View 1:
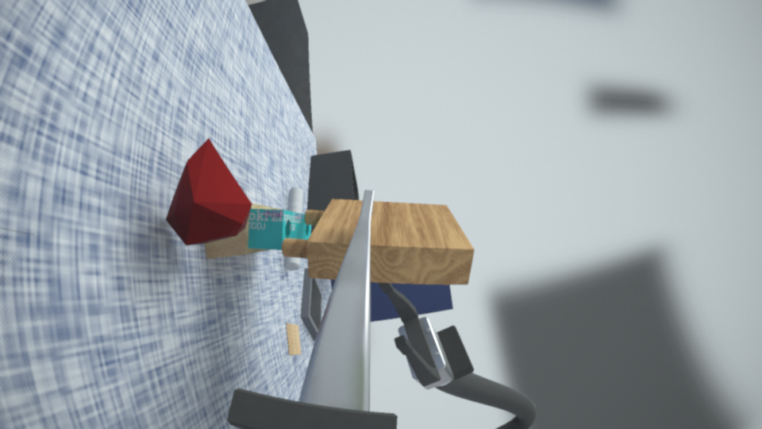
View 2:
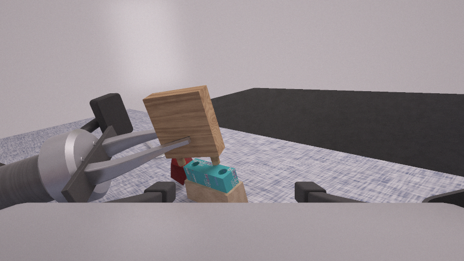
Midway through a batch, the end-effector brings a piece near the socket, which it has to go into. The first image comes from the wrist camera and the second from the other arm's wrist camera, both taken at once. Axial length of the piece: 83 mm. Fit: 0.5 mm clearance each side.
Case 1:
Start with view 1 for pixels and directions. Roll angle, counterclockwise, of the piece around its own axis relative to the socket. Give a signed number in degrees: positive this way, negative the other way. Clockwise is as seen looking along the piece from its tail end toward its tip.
21
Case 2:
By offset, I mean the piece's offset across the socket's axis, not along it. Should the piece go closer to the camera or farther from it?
Farther
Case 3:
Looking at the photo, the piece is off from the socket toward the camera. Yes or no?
Yes
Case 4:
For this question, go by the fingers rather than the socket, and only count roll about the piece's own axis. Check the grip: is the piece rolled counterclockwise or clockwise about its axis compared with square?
Clockwise
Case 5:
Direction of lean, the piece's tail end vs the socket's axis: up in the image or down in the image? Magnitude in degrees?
Down, 1°
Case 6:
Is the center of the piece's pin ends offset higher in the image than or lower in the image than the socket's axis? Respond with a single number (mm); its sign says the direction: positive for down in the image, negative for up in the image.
0
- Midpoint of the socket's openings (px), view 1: (299, 230)
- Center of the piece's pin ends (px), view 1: (296, 230)
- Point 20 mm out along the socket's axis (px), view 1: (334, 231)
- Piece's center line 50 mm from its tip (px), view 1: (393, 235)
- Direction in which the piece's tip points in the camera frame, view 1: [-1.00, -0.05, -0.01]
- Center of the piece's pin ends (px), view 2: (199, 164)
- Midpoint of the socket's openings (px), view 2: (207, 167)
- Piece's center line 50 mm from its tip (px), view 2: (184, 122)
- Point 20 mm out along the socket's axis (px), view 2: (202, 151)
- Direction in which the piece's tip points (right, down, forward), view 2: [0.24, 0.88, 0.40]
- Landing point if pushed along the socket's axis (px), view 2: (199, 165)
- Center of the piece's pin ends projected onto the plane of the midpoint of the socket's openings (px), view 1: (292, 230)
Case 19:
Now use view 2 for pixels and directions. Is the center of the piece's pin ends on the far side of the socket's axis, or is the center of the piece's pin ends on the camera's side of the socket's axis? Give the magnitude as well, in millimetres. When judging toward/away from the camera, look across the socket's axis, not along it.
Far side, 11 mm
